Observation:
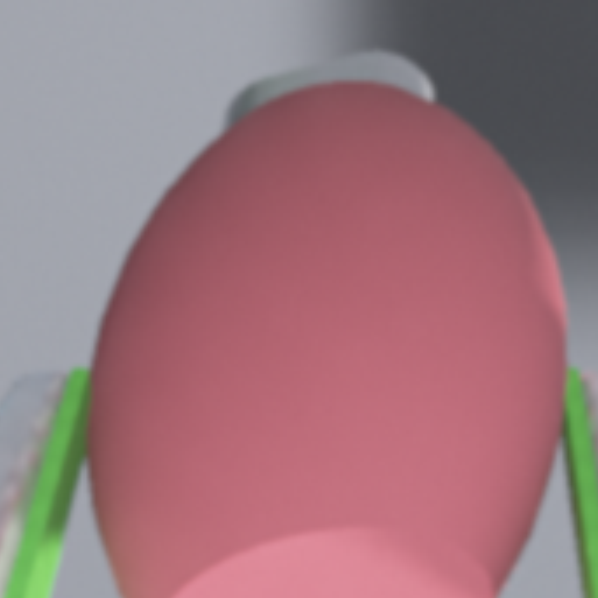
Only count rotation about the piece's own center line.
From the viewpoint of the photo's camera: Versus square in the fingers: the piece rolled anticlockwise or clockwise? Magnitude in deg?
14.9° anticlockwise
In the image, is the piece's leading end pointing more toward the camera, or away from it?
Away
